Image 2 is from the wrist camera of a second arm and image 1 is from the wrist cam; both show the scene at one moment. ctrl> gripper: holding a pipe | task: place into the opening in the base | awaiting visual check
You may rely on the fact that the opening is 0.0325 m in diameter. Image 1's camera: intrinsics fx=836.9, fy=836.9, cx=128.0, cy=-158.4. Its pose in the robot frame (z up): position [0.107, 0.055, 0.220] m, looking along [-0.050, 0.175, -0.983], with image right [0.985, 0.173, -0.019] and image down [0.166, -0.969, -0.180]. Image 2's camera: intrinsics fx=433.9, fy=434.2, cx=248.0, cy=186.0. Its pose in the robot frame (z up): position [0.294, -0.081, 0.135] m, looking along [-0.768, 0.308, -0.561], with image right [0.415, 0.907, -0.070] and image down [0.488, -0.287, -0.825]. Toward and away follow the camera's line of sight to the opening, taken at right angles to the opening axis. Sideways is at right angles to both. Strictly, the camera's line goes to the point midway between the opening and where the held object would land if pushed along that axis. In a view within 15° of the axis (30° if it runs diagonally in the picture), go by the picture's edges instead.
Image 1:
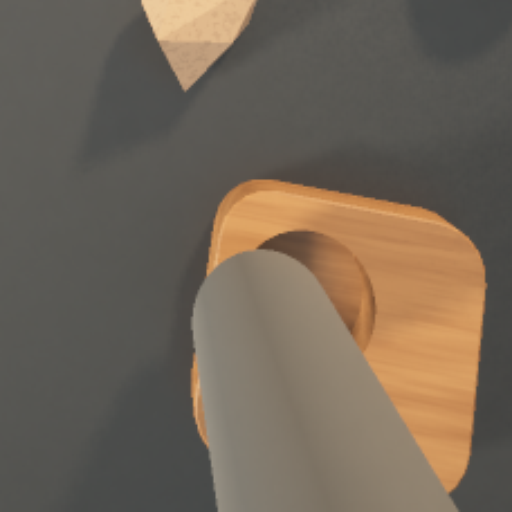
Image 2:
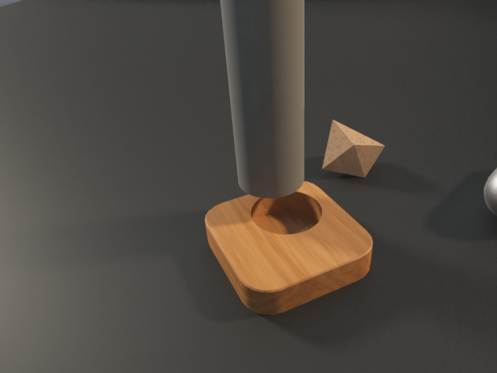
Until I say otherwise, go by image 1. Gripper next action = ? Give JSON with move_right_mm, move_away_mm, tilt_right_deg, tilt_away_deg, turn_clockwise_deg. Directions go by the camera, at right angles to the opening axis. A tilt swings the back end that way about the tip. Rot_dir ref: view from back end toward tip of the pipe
{"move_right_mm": 10.1, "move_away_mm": 4.7, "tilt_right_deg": 0, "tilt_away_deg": 0, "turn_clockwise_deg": 0}
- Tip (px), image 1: (262, 324)
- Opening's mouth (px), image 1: (304, 306)
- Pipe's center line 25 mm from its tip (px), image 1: (281, 376)
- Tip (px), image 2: (271, 179)
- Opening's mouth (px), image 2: (286, 211)
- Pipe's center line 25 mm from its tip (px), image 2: (268, 130)
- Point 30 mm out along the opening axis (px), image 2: (284, 154)
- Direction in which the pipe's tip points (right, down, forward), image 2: [0.07, 0.82, 0.56]
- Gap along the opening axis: 11.8 mm
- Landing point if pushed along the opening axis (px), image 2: (272, 199)
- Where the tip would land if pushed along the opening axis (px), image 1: (255, 304)
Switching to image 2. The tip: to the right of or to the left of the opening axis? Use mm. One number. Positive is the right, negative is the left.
-6.4
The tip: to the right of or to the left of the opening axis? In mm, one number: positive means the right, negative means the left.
-6.4
